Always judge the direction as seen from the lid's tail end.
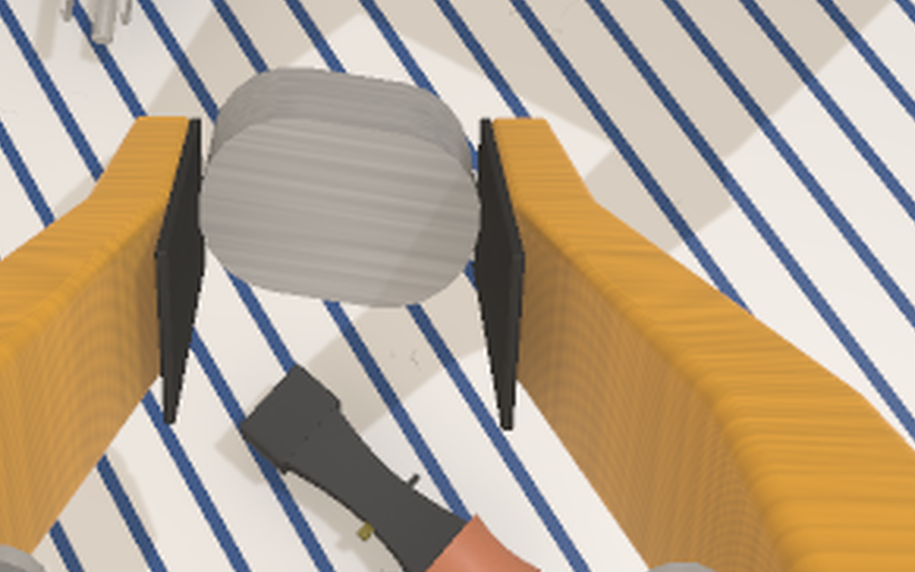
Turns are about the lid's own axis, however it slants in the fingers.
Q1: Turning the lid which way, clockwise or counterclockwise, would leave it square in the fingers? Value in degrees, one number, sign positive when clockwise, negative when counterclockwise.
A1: -10
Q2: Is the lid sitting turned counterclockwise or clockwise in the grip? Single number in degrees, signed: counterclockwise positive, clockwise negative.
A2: -10
